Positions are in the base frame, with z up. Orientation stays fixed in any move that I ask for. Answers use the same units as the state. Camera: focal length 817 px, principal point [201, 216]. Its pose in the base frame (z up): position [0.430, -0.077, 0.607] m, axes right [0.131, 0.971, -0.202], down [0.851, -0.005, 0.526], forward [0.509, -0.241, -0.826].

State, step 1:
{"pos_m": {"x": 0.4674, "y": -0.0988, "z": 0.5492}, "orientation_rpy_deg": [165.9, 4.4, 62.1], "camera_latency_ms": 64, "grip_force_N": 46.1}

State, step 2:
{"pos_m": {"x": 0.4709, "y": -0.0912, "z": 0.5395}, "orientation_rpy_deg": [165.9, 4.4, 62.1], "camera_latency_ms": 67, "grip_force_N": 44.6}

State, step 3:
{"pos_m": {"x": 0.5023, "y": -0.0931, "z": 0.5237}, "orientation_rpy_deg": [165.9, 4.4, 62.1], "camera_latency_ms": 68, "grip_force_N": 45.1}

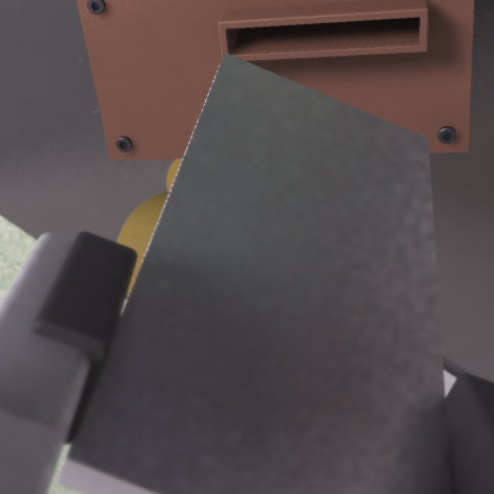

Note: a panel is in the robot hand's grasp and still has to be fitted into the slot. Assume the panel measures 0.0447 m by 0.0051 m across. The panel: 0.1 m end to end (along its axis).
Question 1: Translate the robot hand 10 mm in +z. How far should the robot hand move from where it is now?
{"x": 0.0000, "y": 0.0000, "z": 0.0100}

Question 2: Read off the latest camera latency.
68 ms

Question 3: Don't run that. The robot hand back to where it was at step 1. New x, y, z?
{"x": 0.4674, "y": -0.0988, "z": 0.5492}
